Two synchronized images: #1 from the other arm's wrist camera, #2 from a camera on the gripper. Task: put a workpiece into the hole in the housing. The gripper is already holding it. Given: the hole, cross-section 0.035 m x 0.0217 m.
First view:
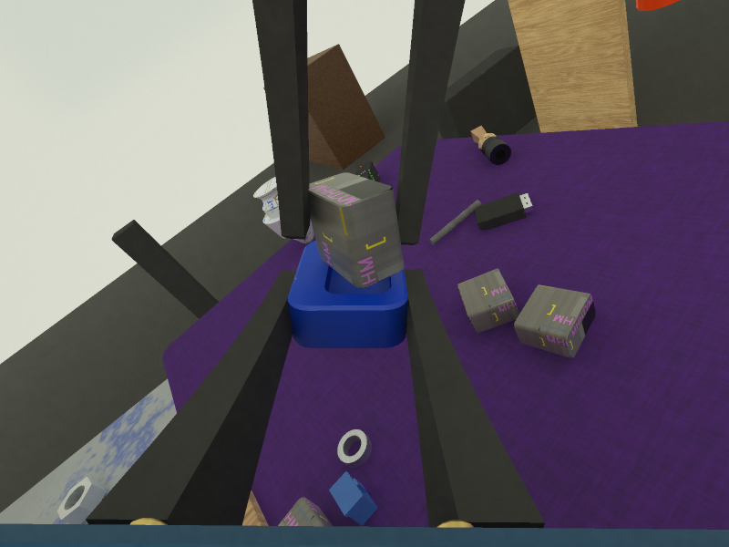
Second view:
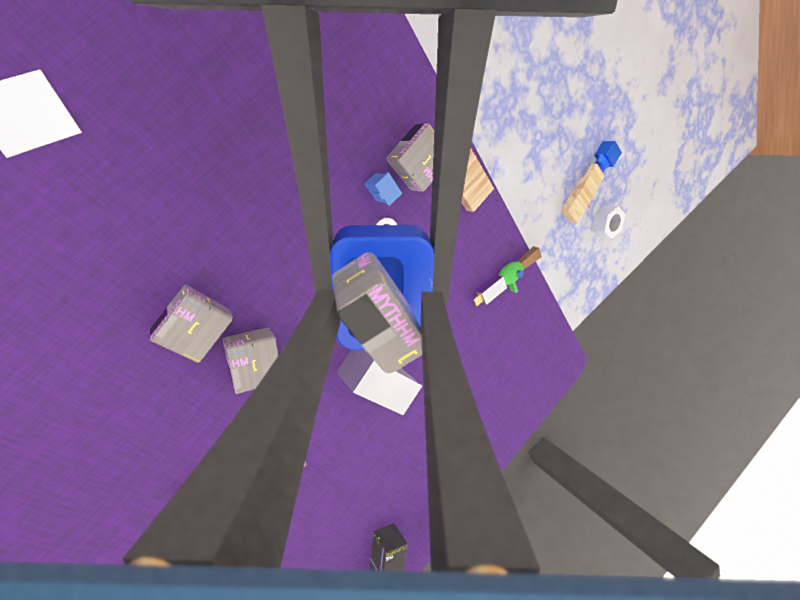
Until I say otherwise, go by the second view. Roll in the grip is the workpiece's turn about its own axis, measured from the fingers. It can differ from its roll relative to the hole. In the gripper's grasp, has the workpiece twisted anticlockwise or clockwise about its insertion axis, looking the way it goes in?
Anticlockwise
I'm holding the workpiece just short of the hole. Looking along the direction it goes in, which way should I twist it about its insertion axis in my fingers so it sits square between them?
Clockwise
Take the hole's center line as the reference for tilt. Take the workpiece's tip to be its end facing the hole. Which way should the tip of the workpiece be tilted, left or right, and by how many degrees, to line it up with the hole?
Right, 9 degrees
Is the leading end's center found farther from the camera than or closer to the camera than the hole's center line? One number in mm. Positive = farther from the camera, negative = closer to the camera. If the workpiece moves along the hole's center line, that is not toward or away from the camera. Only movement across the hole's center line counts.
-4.4
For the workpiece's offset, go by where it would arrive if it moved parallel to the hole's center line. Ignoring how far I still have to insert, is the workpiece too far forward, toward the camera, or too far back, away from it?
It's too far forward.
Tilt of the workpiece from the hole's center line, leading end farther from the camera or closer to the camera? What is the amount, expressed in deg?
0 deg
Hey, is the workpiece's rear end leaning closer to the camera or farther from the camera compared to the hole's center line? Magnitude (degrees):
0 deg
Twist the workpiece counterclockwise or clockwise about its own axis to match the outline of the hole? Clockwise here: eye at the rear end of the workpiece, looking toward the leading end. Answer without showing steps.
clockwise
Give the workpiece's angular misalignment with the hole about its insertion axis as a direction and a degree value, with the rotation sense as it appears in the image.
anticlockwise 31 deg
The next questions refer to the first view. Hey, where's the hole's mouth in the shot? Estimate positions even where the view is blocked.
[359, 266]
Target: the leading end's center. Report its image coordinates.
[359, 262]
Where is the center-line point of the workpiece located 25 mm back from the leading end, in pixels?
[345, 191]
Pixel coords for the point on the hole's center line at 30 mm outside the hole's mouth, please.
[356, 183]
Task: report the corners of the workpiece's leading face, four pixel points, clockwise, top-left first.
[318, 257], [359, 240], [407, 268], [359, 291]
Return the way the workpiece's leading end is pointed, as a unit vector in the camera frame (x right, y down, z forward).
[0.17, 0.85, 0.49]
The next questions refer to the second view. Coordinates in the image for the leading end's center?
[373, 294]
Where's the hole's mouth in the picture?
[374, 299]
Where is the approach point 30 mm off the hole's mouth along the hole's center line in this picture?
[374, 342]
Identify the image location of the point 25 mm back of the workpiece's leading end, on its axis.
[385, 329]
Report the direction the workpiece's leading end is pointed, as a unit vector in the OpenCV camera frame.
[-0.21, -0.46, 0.87]
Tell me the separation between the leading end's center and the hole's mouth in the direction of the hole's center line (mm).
3.9 mm
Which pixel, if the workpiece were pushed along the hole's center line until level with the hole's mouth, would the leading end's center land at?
[373, 289]
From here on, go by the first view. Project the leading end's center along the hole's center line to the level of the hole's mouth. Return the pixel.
[360, 272]
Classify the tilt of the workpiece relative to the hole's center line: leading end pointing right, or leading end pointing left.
right
